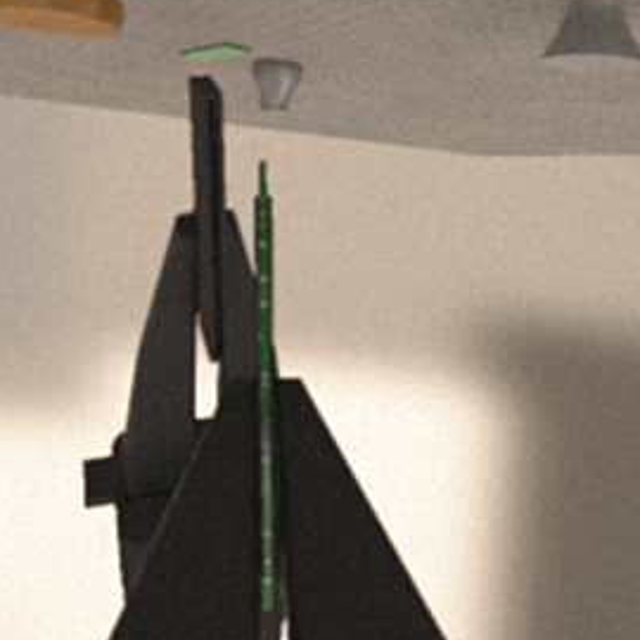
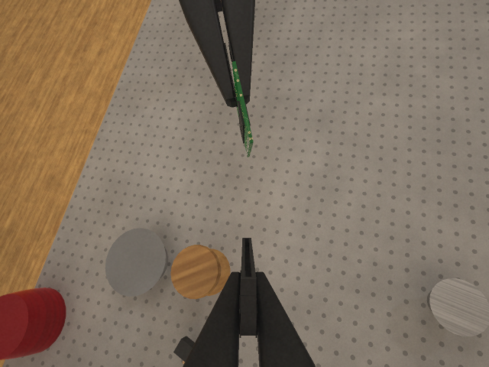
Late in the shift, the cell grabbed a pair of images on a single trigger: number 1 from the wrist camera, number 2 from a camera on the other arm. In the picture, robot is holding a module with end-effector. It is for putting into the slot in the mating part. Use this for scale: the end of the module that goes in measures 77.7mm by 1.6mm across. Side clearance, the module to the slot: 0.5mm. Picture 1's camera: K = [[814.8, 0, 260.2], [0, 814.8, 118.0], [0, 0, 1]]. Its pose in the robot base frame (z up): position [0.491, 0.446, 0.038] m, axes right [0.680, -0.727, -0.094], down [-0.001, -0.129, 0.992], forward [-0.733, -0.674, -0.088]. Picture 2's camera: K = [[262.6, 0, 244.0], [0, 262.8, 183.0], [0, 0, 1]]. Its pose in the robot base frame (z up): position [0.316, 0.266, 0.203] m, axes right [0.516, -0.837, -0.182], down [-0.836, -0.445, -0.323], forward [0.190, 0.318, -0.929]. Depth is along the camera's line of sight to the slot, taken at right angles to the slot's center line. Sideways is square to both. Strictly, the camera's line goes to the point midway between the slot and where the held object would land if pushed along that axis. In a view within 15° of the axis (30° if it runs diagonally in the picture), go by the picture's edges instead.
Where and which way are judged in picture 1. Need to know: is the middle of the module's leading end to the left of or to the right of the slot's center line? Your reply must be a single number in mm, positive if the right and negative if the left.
2.1
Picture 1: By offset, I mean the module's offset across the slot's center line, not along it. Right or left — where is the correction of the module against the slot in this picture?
Left
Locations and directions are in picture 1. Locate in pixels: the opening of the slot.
x=216, y=234
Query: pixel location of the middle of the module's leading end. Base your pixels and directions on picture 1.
x=265, y=327
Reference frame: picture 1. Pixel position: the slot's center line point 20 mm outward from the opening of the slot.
x=228, y=265
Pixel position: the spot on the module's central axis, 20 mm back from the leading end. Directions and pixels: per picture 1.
x=265, y=383
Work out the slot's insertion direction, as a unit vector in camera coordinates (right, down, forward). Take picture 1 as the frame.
[-0.21, -0.26, 0.94]
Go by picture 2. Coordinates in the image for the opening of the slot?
x=247, y=252
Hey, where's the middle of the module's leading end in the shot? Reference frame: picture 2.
x=249, y=151
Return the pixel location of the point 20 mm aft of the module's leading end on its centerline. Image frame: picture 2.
x=242, y=118
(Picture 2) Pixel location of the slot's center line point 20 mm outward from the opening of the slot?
x=247, y=217
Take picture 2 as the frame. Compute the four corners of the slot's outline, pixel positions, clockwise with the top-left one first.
x=245, y=238, x=248, y=238, x=251, y=275, x=245, y=275
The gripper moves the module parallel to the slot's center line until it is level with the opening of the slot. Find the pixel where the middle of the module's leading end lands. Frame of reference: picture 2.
x=249, y=251
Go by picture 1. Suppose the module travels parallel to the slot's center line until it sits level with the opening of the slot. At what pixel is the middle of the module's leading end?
x=220, y=226
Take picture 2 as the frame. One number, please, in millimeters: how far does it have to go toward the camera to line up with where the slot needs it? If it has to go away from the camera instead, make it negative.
+2.5 mm
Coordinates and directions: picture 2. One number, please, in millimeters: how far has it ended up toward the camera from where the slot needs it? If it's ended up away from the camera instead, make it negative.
-2.5 mm
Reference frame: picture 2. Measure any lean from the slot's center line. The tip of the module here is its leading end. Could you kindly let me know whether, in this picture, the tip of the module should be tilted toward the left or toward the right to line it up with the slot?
The tip should be tilted toward the left.
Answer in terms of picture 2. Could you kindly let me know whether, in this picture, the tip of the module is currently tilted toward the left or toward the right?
The tip is tilted toward the right.
